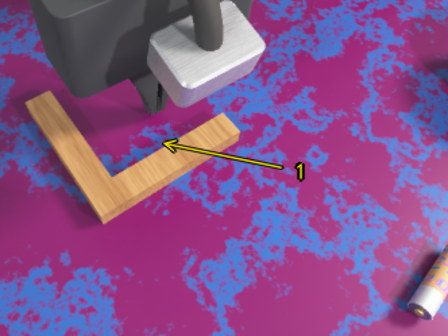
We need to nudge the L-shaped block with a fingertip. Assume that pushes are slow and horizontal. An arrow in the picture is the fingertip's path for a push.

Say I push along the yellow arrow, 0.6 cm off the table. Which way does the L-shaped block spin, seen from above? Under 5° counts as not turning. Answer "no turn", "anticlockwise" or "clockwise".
anticlockwise

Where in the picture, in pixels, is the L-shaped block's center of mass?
(122, 155)

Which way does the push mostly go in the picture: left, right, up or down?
left
